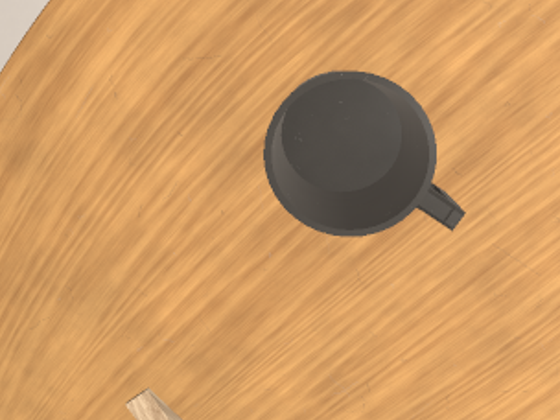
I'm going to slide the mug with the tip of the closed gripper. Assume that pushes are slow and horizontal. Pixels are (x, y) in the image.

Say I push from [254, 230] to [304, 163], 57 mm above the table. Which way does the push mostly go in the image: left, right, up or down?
up

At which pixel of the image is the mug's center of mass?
[354, 147]

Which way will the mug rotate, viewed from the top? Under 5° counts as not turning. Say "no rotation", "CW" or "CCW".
CW
